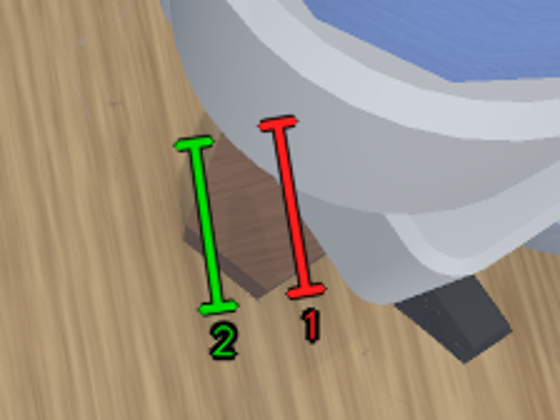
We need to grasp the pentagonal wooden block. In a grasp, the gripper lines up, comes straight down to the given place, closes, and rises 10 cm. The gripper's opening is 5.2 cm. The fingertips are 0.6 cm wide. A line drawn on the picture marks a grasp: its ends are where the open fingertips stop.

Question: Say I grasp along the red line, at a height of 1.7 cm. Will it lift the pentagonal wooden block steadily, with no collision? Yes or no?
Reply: Yes
